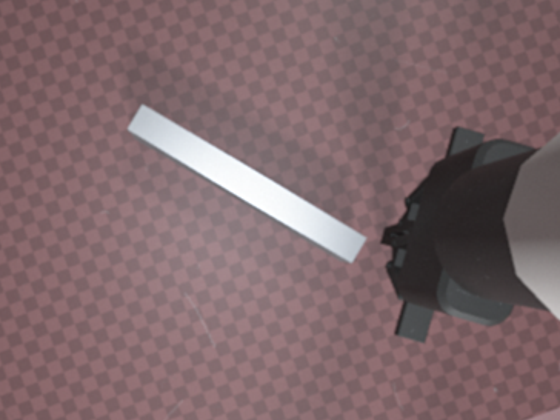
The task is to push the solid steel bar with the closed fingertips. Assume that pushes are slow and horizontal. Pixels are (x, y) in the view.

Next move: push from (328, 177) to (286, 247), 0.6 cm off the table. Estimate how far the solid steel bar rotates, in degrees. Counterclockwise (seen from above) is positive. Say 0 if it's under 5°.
-26
